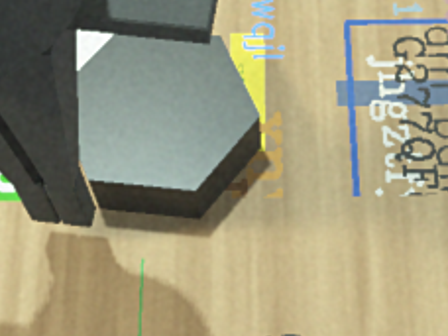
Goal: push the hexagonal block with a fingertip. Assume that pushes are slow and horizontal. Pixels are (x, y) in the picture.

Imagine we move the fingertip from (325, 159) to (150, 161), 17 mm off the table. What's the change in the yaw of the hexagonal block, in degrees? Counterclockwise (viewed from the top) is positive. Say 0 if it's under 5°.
-34
